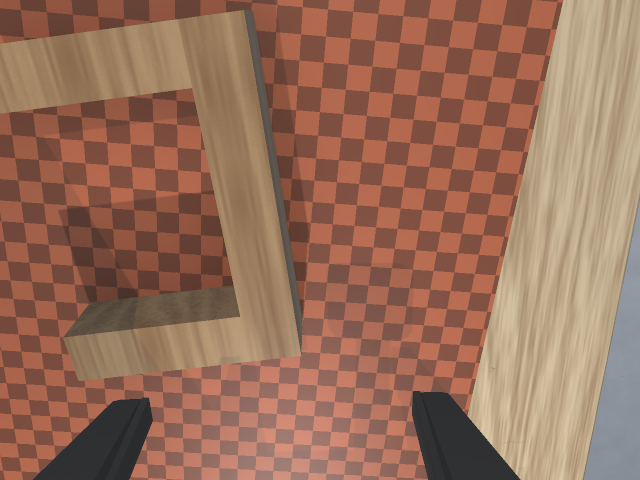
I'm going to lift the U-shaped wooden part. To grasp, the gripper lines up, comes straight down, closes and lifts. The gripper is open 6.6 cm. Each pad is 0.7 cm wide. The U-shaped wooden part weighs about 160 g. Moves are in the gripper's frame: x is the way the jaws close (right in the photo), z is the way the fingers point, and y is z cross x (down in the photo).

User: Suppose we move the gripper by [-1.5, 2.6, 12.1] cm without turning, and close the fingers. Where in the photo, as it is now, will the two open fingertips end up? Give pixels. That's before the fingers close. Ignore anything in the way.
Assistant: [197, 283] and [335, 280]

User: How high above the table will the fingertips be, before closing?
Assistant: 2.1 cm

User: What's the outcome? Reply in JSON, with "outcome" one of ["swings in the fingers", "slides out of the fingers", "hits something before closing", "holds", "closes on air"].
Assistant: {"outcome": "holds"}
